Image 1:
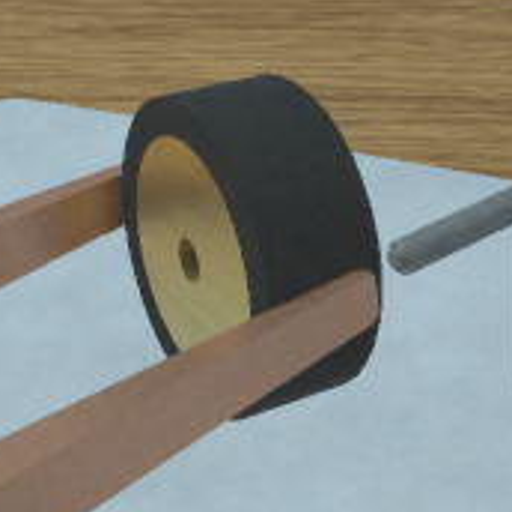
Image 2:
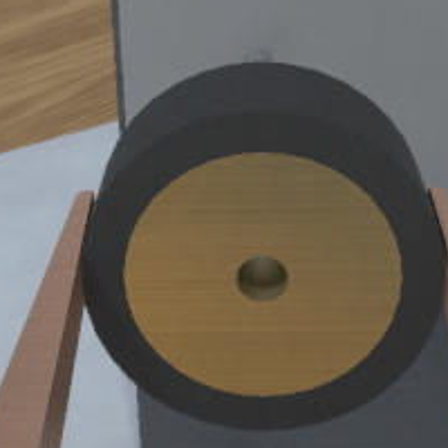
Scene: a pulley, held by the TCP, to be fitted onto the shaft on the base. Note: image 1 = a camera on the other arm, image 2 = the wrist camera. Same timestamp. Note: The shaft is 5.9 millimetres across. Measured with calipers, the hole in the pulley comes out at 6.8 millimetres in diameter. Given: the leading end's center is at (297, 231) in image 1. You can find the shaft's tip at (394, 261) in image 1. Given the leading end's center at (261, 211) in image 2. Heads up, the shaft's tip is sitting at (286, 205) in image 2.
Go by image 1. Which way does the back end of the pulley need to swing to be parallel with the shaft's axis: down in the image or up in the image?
Down
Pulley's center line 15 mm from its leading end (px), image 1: (209, 255)
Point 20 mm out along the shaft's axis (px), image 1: (289, 311)
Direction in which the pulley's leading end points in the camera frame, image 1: [0.75, -0.27, 0.60]
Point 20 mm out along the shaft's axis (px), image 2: (301, 285)
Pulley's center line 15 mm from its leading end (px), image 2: (262, 265)
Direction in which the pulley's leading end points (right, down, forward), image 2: [0.03, -0.29, 0.96]
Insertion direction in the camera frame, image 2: [-0.06, -0.39, 0.92]
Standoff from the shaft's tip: 13.8 mm
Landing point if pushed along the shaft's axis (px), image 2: (253, 160)
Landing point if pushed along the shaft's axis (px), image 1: (369, 199)
